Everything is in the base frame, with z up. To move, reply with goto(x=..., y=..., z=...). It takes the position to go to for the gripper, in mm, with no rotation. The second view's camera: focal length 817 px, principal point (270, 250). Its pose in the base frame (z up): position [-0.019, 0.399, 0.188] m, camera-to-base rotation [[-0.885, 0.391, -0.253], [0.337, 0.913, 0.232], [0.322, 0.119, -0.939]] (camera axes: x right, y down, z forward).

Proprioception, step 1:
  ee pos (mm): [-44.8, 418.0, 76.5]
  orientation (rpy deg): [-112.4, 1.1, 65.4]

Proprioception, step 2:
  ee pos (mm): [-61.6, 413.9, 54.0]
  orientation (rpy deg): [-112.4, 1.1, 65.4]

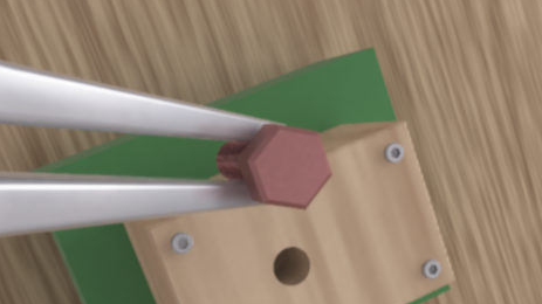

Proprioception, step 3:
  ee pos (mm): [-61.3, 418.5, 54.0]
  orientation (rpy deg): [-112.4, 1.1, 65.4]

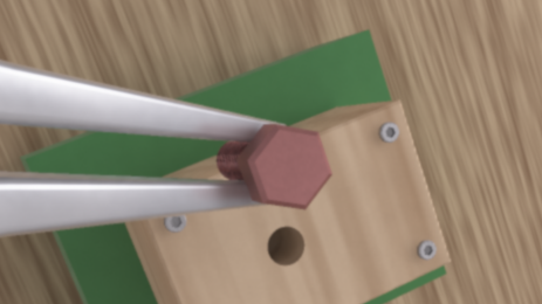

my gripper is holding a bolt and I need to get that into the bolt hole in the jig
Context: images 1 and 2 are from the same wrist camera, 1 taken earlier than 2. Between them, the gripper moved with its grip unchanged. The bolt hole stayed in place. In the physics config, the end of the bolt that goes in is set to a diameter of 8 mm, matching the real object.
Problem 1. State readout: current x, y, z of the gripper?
[-61.3, 418.5, 54.0]
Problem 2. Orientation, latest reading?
[-112.4, 1.1, 65.4]
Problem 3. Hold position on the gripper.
goto(x=-61.3, y=418.5, z=54.0)
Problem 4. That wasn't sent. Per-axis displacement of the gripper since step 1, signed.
[-16.5, 0.5, -22.5]
